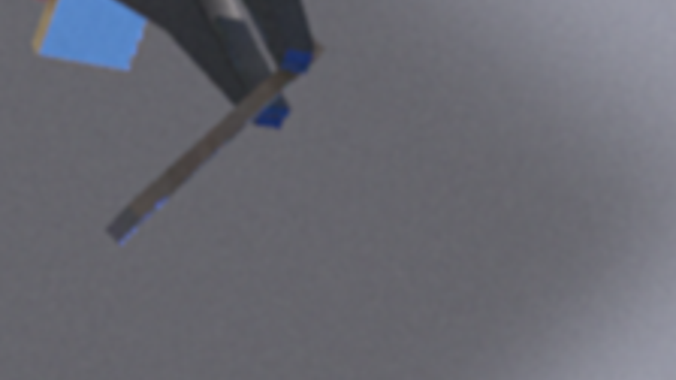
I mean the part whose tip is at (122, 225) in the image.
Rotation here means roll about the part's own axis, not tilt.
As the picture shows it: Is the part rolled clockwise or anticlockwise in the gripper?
clockwise
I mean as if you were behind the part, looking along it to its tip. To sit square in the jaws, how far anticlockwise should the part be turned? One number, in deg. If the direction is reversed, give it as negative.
-18
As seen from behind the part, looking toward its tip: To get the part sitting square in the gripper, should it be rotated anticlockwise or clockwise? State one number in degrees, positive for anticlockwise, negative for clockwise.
-18
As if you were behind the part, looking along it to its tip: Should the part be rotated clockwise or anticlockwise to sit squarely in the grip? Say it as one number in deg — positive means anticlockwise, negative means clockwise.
-18
